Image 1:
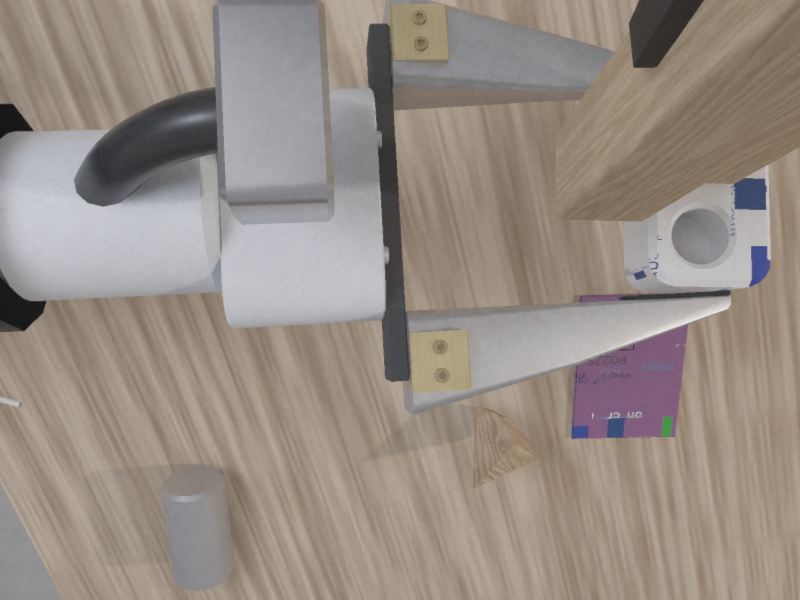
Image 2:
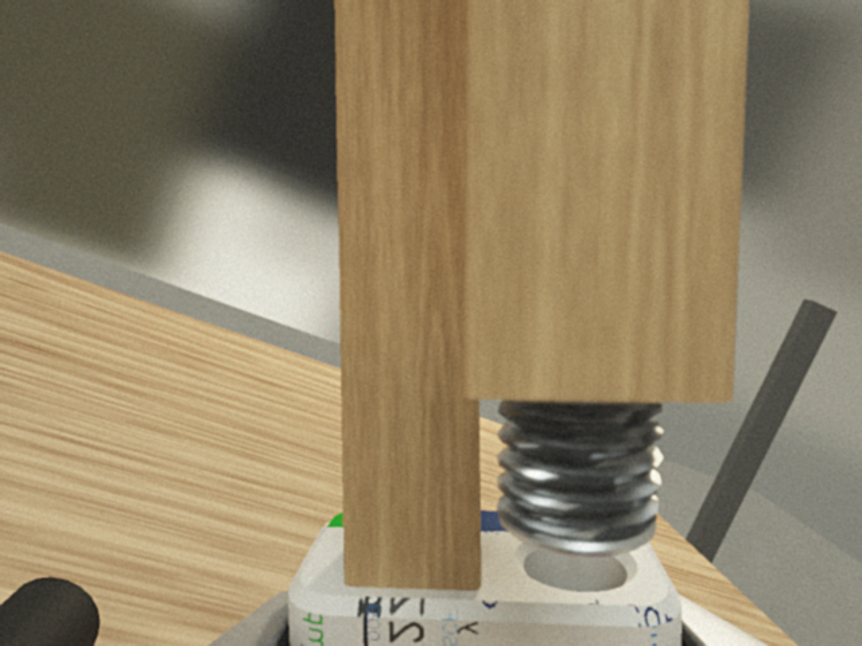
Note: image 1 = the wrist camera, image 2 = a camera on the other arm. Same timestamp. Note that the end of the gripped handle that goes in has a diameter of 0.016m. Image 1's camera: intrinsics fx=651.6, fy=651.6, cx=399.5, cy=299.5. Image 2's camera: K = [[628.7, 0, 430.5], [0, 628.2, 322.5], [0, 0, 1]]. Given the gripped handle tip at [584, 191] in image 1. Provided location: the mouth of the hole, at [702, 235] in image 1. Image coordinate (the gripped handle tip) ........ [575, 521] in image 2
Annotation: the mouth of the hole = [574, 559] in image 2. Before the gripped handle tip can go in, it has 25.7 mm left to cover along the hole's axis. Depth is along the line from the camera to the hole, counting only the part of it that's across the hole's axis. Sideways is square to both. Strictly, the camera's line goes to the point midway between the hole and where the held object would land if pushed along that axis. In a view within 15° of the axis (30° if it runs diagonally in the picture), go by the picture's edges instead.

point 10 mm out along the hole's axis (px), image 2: [575, 503]
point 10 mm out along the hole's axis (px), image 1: [717, 229]
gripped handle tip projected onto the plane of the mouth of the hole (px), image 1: [562, 211]
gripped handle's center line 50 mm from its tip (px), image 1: [654, 125]

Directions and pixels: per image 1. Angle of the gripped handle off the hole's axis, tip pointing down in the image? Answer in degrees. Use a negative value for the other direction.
0
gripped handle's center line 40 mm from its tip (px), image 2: [584, 110]

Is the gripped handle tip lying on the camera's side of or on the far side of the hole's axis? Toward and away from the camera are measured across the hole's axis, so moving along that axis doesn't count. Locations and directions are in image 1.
camera's side
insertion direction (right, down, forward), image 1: [0.02, 0.08, 1.00]

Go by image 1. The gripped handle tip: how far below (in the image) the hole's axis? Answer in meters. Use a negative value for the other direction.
-0.0275
